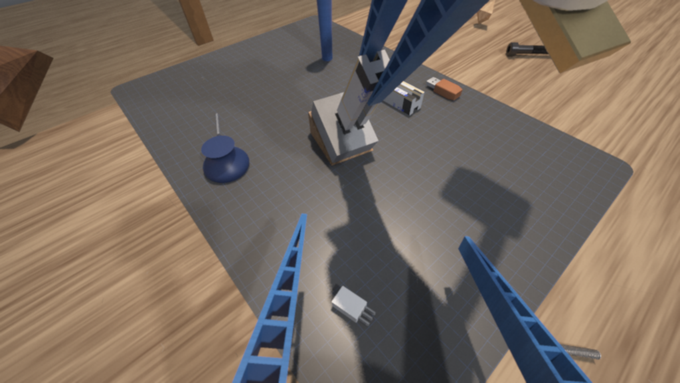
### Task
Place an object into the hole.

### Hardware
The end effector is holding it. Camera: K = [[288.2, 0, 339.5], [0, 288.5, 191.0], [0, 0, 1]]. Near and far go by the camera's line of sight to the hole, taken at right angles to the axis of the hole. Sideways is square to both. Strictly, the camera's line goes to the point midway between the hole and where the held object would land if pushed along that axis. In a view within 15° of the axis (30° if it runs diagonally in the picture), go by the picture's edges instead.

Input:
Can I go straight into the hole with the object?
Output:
Yes. It's lined up and straight, so slide it straight in.
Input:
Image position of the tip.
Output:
x=351, y=117
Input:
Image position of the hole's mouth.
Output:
x=349, y=120
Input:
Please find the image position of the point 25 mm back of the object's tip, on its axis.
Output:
x=359, y=101
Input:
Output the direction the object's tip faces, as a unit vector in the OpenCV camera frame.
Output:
[-0.20, 0.21, 0.96]
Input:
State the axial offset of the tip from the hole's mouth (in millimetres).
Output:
7
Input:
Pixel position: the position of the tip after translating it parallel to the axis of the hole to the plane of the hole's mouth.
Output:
x=349, y=120
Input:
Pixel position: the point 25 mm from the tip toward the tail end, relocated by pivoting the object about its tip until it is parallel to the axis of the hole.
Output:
x=359, y=101
